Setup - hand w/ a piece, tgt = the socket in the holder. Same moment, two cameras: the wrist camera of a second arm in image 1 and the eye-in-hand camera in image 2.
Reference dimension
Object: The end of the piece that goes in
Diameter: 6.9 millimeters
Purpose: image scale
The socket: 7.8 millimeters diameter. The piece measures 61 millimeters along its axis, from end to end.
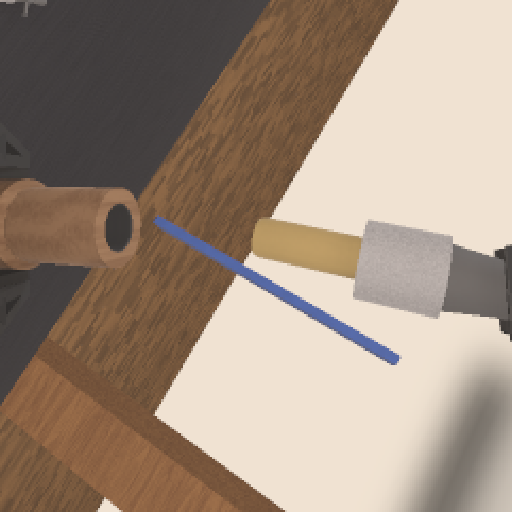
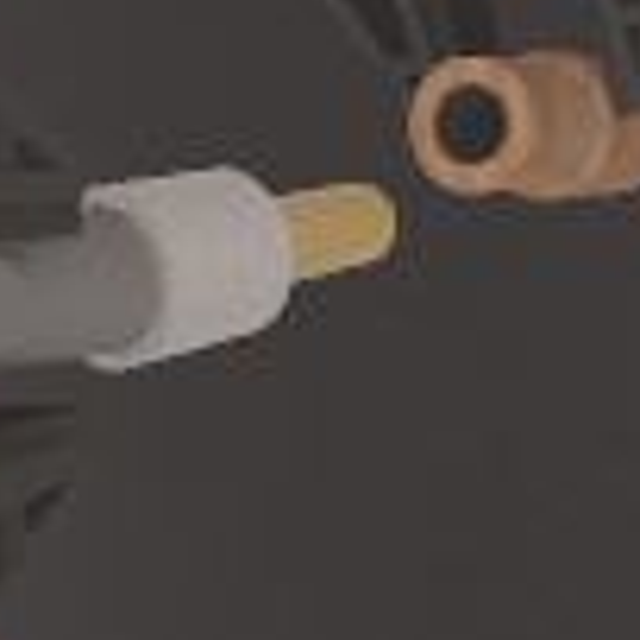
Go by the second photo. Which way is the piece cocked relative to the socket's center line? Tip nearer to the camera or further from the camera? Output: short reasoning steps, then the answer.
If it were straight, the piece would be seen about 29° from end-on
It's seen about 38° from end-on
Its back end leans 38 - 29 = 9° further from the camera, so its tip points nearer to the camera
=> Nearer
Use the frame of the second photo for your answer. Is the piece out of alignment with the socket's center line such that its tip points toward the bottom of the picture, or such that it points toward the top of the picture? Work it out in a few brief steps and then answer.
Tip at (367, 220)
30 mm back along its center line: (100, 280)
If it were straight, that would be at (154, 245)
The difference has a component of 33.6 px toward the bottom of the picture
At about 14.75 px/mm, that's 33.6 / 14.75 = 2.3 mm
Its back end leans asin(2.3 / 30) = 4° that way, so its tip points toward the top of the picture
=> Up
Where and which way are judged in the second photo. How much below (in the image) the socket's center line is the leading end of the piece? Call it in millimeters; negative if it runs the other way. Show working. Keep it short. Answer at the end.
Tip at (367, 220), socket at (470, 124)
Gap along the axis ≈ 21.8 mm
Pushed straight in, it lands at (472, 208)
Its miss has a component of 84.0 px toward the bottom of the picture
Scale that way ≈ 10.09 px/mm
Offset = 84.0 / 10.09 = 8.3 mm
=> 8.3
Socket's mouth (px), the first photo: (119, 227)
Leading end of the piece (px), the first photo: (257, 236)
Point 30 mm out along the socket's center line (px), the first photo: (291, 234)
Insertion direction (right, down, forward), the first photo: [-0.93, 0.00, 0.36]
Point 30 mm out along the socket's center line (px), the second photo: (316, 122)
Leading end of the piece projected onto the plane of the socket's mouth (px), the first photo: (145, 231)
